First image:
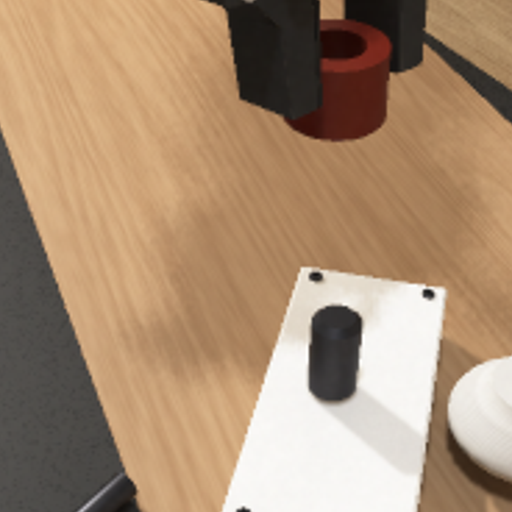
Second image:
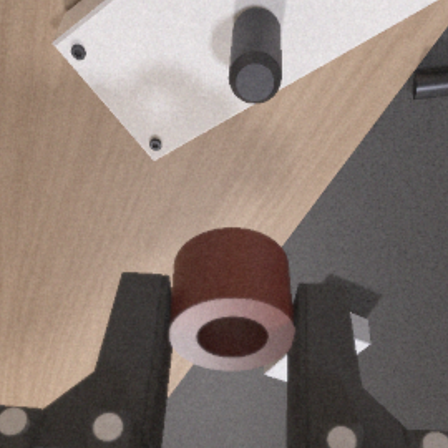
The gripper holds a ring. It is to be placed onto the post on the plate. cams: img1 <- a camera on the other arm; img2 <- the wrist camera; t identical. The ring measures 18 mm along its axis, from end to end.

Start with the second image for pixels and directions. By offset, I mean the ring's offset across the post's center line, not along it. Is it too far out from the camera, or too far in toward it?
Too far out from the camera, 9.4 mm.
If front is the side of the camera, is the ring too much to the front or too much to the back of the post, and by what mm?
Too much to the back, 9.4 mm.
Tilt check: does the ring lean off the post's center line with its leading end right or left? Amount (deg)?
Left, 3 degrees
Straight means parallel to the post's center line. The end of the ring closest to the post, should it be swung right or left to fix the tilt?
It should be swung right.
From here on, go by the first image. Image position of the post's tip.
(337, 316)
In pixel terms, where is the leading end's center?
(334, 113)
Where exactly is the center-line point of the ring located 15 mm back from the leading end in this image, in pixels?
(336, 55)
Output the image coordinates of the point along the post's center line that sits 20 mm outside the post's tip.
(343, 254)
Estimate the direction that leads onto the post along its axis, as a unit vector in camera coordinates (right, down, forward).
[-0.09, 0.79, 0.61]
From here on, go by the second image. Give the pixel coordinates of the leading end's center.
(231, 269)
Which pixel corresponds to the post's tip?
(254, 83)
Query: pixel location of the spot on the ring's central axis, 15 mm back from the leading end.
(232, 326)
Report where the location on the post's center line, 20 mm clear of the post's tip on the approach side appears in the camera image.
(253, 131)
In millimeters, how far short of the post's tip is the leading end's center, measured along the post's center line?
53.9 mm
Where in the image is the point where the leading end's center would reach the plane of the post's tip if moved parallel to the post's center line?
(240, 117)
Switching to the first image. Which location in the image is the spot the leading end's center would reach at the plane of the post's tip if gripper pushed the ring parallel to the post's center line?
(320, 293)
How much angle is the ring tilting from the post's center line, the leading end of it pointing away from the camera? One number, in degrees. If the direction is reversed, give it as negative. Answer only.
2
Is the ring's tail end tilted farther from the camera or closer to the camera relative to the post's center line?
Closer
